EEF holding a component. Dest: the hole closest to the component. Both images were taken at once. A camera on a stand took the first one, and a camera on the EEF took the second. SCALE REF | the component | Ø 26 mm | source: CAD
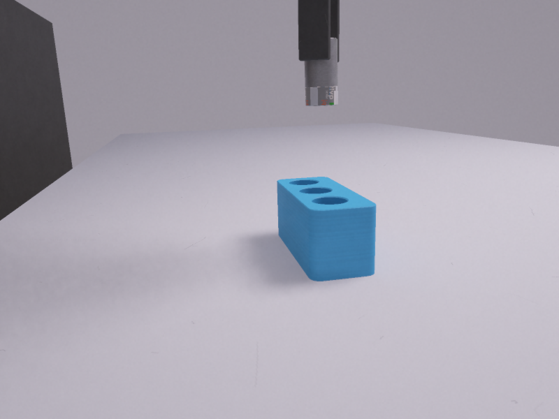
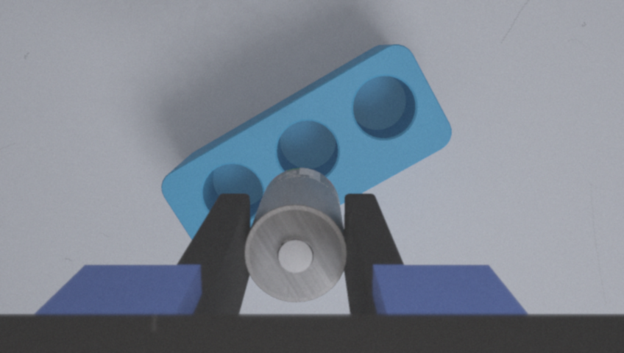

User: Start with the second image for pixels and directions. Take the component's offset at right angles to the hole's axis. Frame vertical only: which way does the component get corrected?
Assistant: Toward the top
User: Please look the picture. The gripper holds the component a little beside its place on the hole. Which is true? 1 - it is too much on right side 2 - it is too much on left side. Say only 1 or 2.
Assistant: 2
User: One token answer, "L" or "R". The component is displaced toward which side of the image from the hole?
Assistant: L
